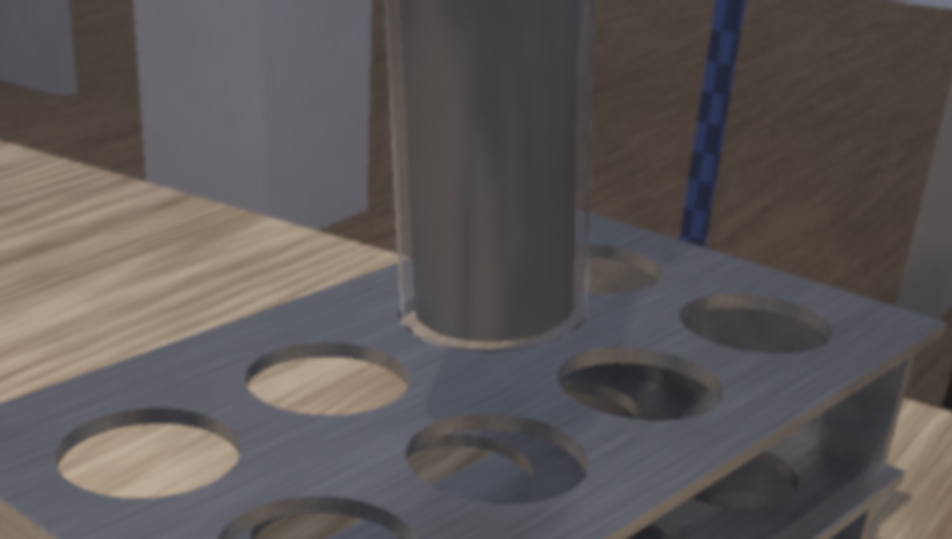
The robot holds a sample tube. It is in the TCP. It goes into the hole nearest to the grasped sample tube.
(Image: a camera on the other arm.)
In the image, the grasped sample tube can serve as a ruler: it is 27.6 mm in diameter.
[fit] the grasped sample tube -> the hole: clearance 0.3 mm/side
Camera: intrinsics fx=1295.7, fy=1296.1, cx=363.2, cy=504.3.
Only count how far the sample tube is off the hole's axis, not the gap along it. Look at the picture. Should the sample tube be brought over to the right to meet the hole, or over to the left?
right

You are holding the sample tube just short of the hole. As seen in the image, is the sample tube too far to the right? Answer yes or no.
No

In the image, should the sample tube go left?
No

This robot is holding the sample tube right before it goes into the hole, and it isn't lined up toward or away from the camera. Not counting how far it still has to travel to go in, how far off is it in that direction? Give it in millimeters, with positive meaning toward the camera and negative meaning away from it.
-4.4 mm

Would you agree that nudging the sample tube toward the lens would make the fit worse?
No

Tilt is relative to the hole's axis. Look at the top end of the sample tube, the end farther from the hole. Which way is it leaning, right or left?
Left

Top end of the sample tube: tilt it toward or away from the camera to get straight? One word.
toward

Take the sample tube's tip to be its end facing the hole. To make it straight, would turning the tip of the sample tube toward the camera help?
No
